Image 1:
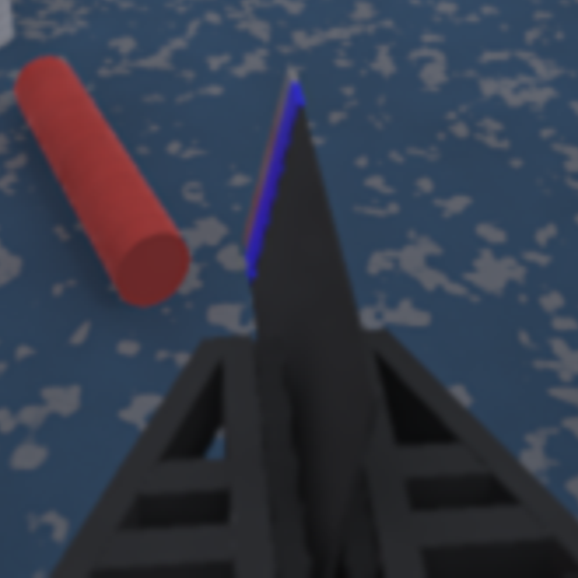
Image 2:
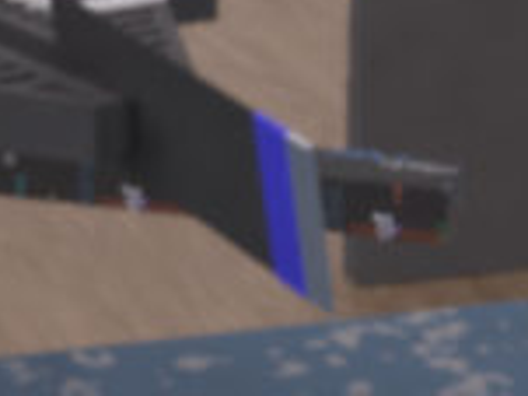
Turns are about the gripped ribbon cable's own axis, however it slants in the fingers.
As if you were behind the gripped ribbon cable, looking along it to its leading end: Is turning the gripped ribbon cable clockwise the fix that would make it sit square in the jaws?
No

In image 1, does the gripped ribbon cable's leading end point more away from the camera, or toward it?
Away
